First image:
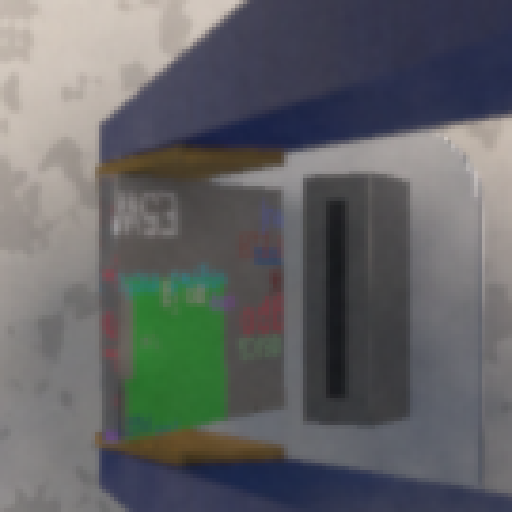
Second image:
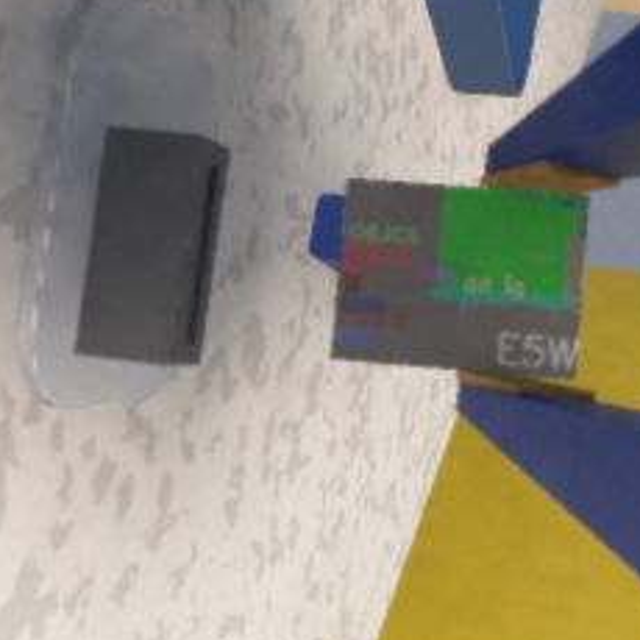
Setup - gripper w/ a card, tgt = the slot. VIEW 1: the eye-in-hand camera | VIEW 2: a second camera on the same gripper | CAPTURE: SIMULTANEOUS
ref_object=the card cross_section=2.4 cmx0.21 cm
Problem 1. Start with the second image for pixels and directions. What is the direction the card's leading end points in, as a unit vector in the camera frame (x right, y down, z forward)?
[-0.99, -0.08, 0.10]
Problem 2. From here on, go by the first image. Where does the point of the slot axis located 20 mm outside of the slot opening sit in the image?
[265, 298]
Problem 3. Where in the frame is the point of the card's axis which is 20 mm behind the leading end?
[179, 304]
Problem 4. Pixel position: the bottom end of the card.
[276, 298]
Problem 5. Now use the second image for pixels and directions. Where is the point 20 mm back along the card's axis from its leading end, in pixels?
[490, 280]
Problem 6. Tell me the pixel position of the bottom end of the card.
[340, 268]
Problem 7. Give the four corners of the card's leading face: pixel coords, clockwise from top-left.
[346, 177], [350, 180], [333, 359], [329, 359]
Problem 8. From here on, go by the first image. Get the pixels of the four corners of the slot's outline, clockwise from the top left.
[326, 199], [346, 198], [346, 399], [326, 398]
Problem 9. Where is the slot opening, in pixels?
[336, 299]
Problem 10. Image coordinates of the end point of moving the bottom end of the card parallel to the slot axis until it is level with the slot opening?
[346, 299]
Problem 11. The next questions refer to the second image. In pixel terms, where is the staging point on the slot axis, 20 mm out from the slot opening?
[342, 269]
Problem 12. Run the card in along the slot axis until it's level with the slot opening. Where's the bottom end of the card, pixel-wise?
[197, 252]
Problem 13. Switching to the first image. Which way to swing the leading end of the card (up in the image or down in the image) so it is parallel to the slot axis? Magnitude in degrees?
2.0 deg down
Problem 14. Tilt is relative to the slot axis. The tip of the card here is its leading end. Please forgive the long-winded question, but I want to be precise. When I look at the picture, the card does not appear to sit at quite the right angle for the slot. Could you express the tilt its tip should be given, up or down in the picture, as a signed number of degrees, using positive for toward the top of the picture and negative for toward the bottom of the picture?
-2.0°
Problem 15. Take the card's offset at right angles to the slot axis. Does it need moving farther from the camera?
Yes.
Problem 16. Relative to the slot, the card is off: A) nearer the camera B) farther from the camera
A
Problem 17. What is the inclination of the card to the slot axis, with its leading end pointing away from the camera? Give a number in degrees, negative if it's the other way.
-2.7
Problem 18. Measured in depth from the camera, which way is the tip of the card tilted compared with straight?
Toward the camera
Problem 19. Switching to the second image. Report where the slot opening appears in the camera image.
[202, 253]
